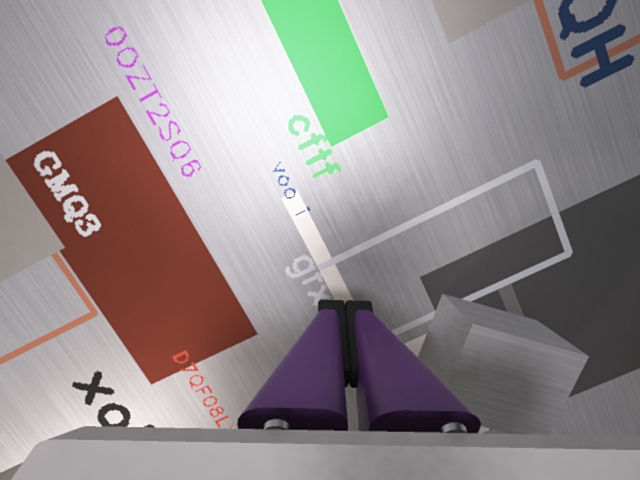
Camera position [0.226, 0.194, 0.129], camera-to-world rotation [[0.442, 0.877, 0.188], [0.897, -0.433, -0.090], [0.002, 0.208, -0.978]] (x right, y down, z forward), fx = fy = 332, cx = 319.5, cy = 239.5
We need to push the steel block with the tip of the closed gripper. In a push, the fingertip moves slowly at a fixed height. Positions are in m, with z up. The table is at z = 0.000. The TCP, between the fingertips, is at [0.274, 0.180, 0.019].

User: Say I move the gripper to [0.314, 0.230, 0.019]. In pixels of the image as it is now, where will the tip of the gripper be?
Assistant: [515, 345]

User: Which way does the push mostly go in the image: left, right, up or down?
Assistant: right

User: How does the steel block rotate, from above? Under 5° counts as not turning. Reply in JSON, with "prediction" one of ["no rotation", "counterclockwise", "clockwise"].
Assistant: {"prediction": "clockwise"}
